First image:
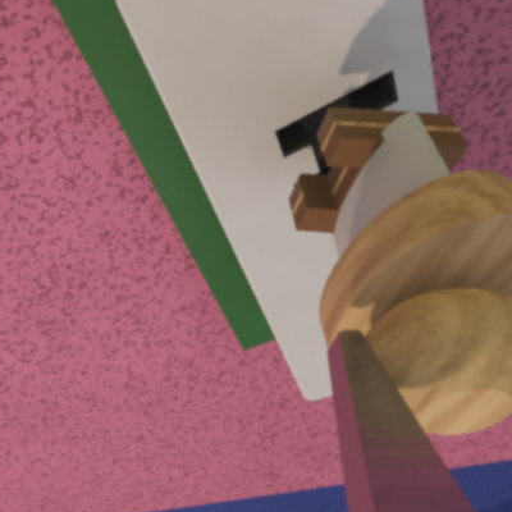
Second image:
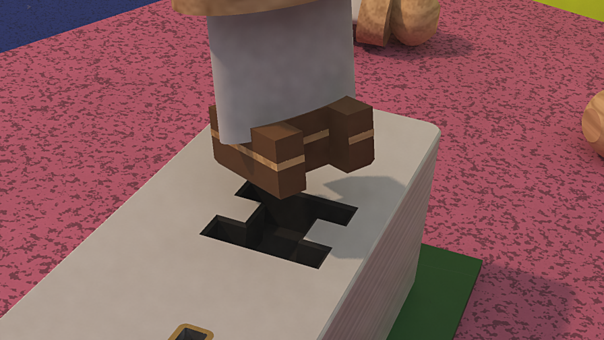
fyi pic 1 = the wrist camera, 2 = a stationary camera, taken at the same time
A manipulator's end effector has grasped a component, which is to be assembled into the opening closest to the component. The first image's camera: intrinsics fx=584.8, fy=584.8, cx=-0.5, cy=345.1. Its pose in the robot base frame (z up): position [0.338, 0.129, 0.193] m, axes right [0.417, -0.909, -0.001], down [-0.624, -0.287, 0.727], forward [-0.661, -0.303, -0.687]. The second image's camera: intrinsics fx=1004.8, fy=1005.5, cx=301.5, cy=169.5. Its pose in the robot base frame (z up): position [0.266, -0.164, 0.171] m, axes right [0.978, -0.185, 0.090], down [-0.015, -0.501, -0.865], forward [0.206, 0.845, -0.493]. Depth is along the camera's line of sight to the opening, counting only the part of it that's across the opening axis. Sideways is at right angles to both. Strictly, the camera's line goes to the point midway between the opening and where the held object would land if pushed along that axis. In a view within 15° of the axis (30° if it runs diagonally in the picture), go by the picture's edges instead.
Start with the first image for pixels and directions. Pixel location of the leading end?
[361, 157]

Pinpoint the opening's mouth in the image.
[342, 145]

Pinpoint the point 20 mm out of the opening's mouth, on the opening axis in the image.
[377, 187]

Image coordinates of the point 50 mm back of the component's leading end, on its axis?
[423, 312]

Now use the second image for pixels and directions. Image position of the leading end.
[293, 163]

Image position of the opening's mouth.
[281, 220]

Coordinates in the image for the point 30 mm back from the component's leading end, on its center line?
[283, 31]

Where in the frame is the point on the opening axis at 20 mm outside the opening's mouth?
[289, 140]

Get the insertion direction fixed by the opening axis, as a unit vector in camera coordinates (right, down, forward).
[-0.09, 0.87, 0.49]

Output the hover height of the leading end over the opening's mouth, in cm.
1.2 cm

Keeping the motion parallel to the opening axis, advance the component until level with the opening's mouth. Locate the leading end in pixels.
[288, 212]

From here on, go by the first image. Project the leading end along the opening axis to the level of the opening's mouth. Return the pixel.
[340, 132]

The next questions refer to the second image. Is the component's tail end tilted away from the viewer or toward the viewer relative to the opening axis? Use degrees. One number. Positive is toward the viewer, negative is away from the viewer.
-3.6

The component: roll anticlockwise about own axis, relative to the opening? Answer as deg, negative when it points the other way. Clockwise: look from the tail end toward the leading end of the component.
-33.1

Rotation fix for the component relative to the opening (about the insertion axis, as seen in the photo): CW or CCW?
CCW

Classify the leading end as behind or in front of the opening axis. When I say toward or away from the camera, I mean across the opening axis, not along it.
Behind

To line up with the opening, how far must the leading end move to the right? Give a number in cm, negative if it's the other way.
-0.1

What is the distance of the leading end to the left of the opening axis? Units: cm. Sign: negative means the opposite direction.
-0.1

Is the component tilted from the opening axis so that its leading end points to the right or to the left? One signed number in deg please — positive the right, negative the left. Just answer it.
9.0

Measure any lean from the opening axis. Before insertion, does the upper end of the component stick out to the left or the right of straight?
left
